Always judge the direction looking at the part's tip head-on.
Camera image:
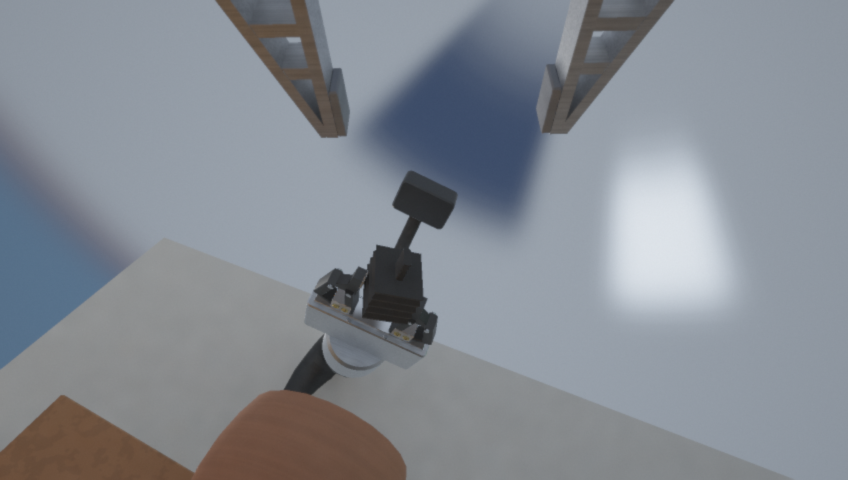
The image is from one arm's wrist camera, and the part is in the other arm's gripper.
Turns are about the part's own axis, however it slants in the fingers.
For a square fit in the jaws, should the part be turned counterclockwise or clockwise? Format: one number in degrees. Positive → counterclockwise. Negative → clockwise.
-18
